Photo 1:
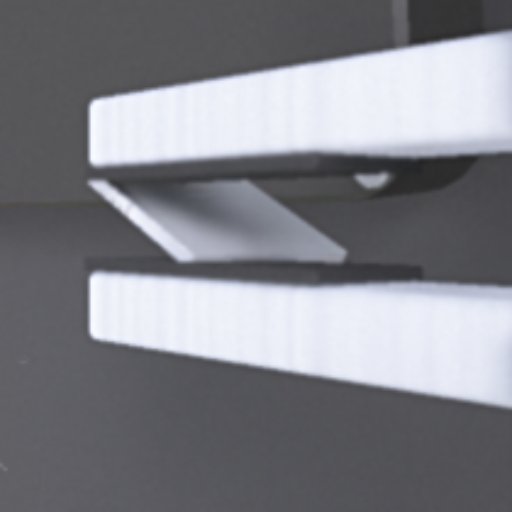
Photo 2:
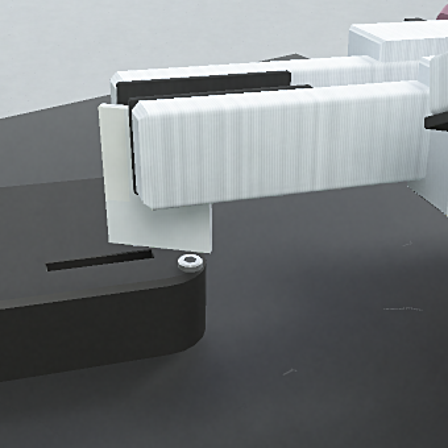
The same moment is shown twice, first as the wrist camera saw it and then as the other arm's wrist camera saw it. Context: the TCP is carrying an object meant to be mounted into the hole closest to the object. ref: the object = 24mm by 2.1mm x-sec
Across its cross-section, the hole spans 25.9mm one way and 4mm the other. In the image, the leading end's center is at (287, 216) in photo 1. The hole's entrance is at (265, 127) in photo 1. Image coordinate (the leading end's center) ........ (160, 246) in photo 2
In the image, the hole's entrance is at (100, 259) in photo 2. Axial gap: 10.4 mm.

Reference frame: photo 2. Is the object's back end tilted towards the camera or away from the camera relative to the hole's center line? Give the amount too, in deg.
away, 5°
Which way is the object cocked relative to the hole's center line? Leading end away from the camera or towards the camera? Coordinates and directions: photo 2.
towards
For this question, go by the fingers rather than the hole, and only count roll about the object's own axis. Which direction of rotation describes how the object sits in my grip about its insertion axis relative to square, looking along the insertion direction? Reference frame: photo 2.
Clockwise
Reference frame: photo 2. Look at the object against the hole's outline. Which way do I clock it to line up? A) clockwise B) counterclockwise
B
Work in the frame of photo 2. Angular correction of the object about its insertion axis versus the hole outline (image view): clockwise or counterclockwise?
counterclockwise
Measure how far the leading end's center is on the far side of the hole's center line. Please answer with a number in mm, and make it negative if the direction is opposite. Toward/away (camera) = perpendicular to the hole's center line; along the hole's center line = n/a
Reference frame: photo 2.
-12.6
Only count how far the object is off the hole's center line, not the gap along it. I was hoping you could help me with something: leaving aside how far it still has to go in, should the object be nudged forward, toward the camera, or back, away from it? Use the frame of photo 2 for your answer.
back
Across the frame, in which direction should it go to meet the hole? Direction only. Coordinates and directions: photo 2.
left
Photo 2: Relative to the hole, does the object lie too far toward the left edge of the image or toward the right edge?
It lies too far toward the right edge.
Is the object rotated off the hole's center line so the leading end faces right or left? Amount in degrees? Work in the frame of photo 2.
right, 1°
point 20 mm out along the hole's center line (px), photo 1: (182, 132)
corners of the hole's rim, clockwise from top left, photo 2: (45, 262), (151, 249), (154, 257), (47, 270)
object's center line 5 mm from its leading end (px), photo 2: (159, 226)
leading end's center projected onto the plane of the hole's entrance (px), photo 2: (161, 285)
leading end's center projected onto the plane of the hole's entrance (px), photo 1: (329, 211)
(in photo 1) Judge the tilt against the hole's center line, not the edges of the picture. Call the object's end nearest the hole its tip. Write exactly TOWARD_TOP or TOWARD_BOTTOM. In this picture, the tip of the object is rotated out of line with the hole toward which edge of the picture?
TOWARD_BOTTOM
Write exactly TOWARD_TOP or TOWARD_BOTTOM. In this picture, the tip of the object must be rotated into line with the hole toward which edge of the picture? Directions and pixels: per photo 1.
TOWARD_TOP
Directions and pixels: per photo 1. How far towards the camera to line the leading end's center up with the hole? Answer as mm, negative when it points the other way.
-11.2
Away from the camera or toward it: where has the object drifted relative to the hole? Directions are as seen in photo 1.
Toward it
